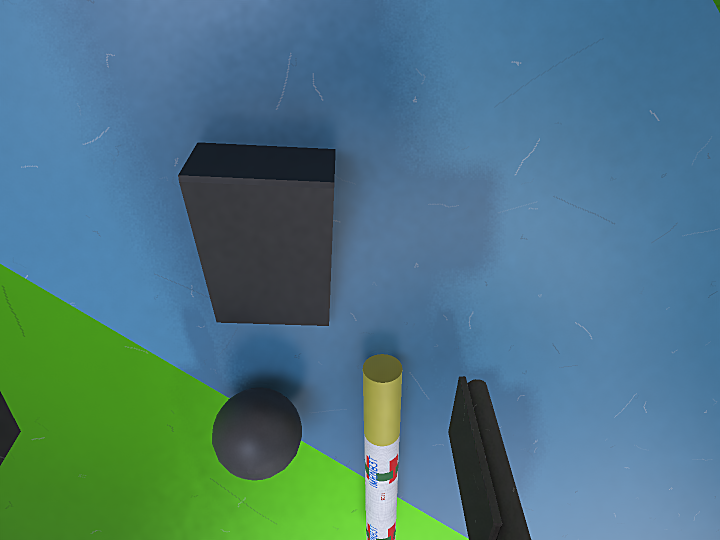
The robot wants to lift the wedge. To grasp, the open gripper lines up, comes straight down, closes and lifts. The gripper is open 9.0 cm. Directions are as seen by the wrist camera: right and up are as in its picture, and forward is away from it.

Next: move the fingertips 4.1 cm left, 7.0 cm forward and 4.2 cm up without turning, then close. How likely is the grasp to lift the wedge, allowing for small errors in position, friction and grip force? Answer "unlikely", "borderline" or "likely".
unlikely

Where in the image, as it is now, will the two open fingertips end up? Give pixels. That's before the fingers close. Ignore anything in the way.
(22, 225) and (295, 229)
